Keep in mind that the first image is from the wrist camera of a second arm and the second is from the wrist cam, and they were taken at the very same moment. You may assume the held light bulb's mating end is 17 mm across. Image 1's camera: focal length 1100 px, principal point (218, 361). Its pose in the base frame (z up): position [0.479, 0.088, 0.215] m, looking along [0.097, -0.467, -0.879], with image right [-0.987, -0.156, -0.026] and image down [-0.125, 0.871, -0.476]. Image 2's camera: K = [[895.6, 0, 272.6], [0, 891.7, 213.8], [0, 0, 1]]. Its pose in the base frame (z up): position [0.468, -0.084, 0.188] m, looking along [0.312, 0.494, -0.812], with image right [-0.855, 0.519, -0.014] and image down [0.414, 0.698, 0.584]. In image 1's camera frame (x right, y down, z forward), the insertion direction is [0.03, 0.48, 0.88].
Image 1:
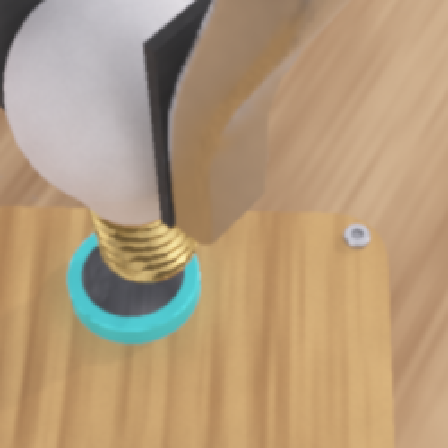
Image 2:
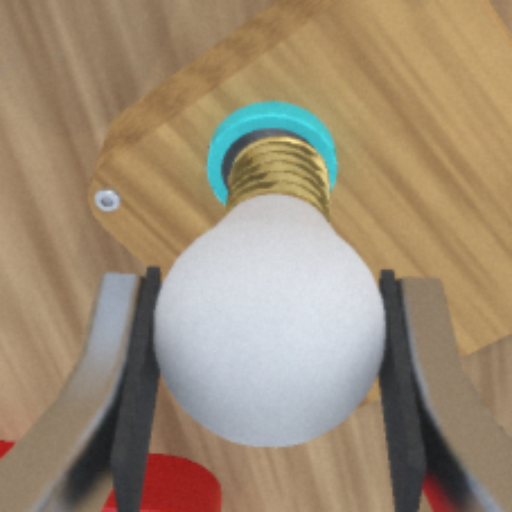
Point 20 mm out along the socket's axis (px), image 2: (269, 240)
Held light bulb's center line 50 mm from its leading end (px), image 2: (264, 407)
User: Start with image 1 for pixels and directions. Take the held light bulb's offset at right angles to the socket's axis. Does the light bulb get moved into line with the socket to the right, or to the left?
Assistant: left
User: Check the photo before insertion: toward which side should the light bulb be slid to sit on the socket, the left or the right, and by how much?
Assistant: The left, 3.6 mm
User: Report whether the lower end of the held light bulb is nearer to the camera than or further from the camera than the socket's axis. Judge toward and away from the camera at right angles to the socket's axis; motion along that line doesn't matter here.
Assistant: Further
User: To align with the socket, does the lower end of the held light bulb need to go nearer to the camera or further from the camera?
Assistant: Nearer
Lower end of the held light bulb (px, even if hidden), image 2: (280, 175)
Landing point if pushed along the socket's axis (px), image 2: (280, 155)
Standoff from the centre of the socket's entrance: 6.6 mm
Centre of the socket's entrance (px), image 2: (271, 171)
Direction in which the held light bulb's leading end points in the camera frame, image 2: [0.04, -0.60, 0.80]
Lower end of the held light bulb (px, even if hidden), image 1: (149, 242)
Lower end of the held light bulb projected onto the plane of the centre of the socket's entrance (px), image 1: (152, 264)
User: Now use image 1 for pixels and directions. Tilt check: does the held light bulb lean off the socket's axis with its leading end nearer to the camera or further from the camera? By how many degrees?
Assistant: 0°
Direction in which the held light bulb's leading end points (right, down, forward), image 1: [0.07, 0.48, 0.88]
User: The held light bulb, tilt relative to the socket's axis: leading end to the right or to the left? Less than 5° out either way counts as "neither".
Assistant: neither
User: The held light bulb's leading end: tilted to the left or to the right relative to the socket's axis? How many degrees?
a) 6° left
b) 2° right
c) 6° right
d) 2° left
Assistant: b
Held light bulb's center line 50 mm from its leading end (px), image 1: (102, 19)
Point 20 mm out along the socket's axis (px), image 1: (120, 203)
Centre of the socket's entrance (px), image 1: (133, 273)
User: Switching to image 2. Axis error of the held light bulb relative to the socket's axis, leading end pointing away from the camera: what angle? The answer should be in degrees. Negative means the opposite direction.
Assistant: -1
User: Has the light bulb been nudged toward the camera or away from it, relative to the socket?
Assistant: Toward it
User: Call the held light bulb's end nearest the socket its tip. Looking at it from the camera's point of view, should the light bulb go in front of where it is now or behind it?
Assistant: behind
